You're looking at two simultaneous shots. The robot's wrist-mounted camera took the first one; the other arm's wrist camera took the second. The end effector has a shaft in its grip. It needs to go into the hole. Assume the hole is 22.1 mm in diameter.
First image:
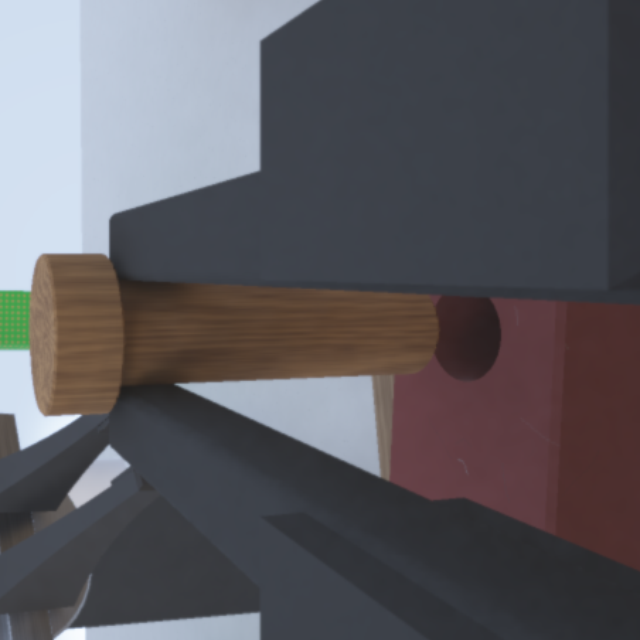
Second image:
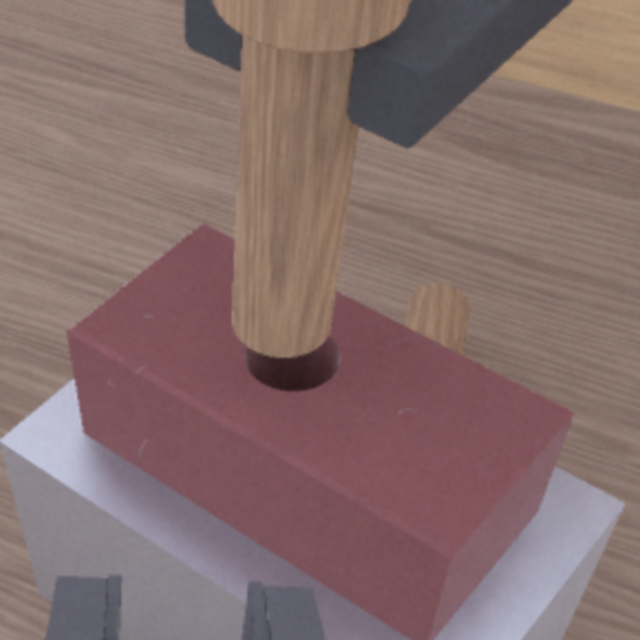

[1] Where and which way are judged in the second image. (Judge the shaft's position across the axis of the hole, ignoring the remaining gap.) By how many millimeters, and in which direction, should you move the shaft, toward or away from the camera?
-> 2.5 mm away from the camera

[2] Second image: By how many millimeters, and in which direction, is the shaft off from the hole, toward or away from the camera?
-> 2.5 mm toward the camera

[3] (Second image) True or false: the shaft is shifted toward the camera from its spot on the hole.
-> True

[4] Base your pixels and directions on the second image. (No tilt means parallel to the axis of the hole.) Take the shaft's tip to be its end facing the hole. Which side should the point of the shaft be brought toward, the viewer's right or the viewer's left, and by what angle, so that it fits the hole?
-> The viewer's right, 1.8°

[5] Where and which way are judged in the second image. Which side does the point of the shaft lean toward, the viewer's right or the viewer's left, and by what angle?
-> The viewer's left, 1.8°

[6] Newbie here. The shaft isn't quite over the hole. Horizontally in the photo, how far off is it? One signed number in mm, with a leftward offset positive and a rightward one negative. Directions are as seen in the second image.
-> +2.9 mm

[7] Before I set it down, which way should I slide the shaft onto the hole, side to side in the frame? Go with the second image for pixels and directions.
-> Right

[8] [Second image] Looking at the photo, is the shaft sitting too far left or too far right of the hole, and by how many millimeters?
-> Too far left, 2.9 mm
